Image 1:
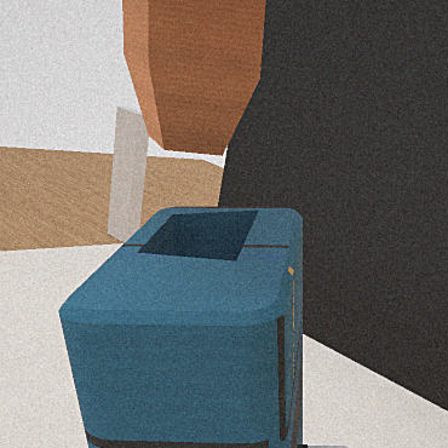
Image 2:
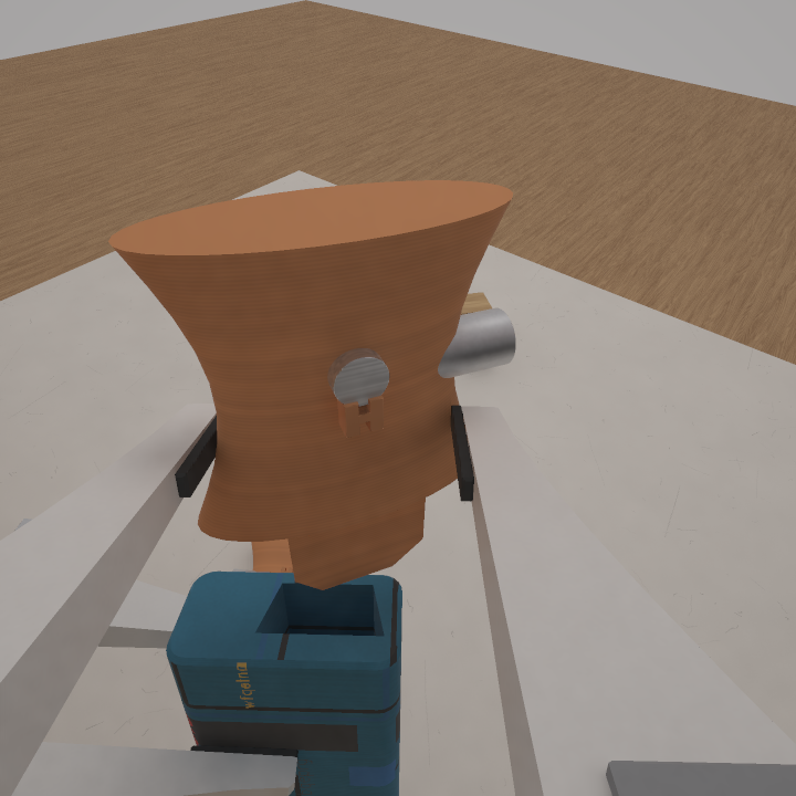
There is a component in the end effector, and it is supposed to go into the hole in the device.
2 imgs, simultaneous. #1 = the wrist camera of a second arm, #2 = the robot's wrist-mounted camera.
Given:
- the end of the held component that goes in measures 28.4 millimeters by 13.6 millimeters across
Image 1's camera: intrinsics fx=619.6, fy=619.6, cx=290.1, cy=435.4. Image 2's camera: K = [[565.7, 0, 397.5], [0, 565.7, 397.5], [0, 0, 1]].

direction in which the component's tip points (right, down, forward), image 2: [-0.01, 0.79, 0.62]
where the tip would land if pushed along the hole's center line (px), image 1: (189,220)
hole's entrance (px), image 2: (323,608)
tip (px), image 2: (352,564)

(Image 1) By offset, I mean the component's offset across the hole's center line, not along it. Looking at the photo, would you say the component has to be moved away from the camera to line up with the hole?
No

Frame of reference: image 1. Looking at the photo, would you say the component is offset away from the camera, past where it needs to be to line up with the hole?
Yes
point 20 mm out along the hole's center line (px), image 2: (318,546)
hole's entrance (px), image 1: (202,231)
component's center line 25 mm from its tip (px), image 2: (348,489)
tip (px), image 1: (182,144)
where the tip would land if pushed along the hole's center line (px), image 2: (354,597)

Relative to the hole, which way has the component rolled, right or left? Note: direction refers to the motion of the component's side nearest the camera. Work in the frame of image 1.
right

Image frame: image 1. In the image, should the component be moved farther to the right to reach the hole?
Yes

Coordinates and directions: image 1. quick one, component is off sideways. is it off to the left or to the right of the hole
to the left
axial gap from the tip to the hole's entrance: 1.12 cm

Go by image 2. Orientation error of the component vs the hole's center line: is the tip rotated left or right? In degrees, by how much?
1° right

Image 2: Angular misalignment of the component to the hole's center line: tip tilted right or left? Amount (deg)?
1° right
